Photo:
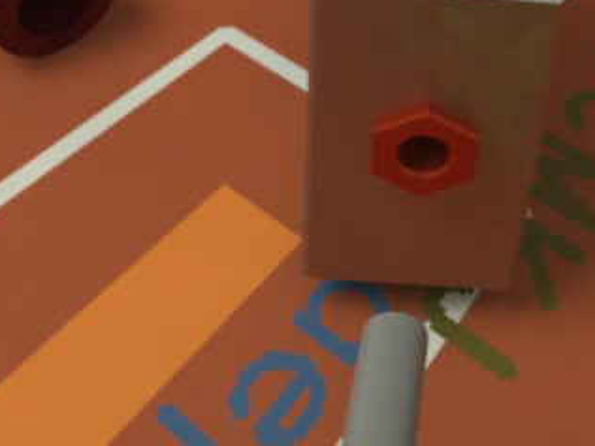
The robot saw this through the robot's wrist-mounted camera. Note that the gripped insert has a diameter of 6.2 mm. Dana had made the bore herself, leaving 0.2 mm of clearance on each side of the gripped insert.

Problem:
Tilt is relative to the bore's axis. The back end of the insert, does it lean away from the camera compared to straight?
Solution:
No

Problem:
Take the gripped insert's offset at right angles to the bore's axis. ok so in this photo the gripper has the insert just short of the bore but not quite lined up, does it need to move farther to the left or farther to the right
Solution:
farther to the right

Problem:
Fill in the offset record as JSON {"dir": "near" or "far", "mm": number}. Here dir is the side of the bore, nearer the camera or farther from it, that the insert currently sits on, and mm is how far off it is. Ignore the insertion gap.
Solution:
{"dir": "near", "mm": 8.7}

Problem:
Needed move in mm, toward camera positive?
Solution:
-8.7 mm

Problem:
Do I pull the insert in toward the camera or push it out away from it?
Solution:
Push it out away from the camera, 8.7 mm.

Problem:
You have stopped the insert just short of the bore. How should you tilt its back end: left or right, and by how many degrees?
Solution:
Right, 3°
